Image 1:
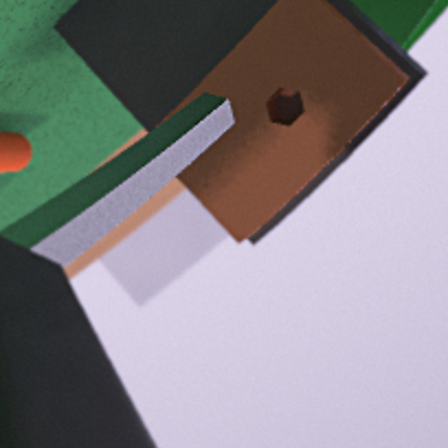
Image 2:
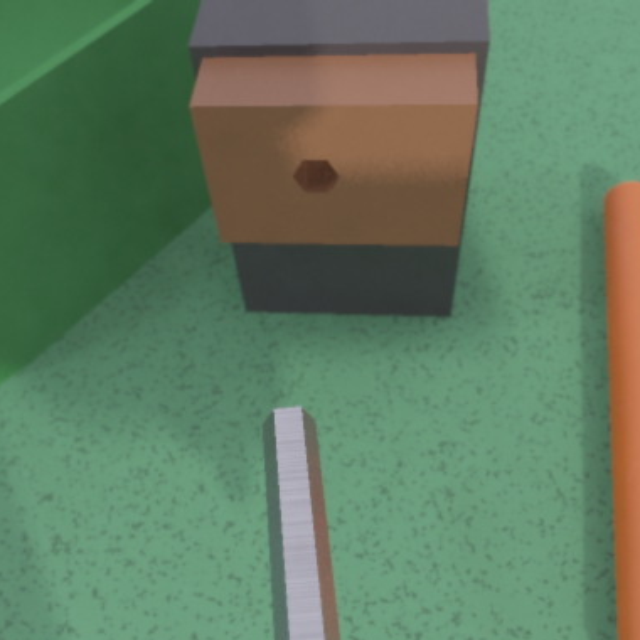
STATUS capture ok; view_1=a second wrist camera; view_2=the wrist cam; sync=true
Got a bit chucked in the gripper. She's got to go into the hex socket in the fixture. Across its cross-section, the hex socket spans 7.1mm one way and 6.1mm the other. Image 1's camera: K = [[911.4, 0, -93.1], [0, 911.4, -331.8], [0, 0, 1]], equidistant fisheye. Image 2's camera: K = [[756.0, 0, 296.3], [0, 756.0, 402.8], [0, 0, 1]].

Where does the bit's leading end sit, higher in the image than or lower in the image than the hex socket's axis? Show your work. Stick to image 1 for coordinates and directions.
Tip at (212, 114), hex socket at (285, 106)
Gap along the axis ≈ 40.6 mm
Pushed straight in, it lands at (277, 99)
Its miss has a component of 8.6 px up in the image
Scale that way ≈ 5.87 px/mm
Offset = 8.6 / 5.87 = 1.5 mm
Answer: Higher
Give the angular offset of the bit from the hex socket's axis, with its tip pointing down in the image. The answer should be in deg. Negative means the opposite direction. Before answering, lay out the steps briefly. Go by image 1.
Tip at (212, 114)
30 mm back along its center line: (113, 193)
If it were straight, that would be at (127, 132)
The difference has a component of 60.4 px down in the image
At about 9.94 px/mm, that's 60.4 / 9.94 = 6.1 mm
Its back end leans asin(6.1 / 30) = 12° that way, so its tip points up in the image
Answer: -12
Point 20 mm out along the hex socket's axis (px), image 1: (258, 114)
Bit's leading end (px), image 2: (288, 420)
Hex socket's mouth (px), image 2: (316, 176)
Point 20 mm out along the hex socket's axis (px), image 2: (303, 280)
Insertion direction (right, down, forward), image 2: [0.10, -0.84, 0.53]
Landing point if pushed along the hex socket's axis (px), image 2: (316, 187)
